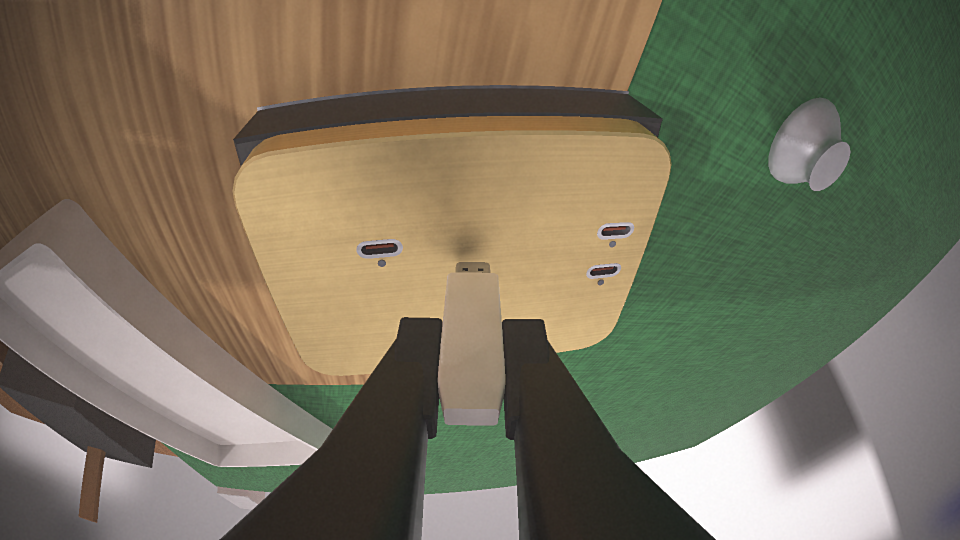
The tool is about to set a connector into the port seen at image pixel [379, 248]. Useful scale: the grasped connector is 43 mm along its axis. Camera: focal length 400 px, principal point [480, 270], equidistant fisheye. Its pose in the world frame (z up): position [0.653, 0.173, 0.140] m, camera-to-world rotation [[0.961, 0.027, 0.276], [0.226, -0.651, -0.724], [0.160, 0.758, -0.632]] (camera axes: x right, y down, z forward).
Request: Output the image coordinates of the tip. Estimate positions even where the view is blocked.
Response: [472, 265]
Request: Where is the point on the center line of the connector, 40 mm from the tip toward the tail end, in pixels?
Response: [471, 403]
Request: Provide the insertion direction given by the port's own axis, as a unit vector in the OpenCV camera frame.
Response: [-0.17, -0.66, 0.73]
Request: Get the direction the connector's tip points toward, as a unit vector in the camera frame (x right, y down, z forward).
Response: [-0.01, -0.58, 0.81]
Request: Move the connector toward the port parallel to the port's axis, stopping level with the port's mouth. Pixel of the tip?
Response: [471, 259]
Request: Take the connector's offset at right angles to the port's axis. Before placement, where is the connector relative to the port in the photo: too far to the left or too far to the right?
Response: It's too far to the right.
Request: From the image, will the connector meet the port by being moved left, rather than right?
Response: Yes
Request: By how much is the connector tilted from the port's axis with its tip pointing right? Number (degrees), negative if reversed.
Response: 9
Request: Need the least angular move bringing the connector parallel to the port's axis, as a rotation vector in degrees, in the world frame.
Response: [5, 10, -1]
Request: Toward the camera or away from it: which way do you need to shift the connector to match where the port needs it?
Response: Toward
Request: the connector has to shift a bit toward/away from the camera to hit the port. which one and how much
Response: toward, 6.3 mm
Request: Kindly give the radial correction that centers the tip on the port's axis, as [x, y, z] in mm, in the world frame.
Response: [-22.6, 1.8, -0.8]
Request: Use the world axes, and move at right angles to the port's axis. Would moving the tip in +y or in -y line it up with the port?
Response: +y
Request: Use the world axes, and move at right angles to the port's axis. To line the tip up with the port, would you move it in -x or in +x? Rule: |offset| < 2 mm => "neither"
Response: -x
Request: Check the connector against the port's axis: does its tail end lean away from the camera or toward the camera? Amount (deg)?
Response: toward, 7°
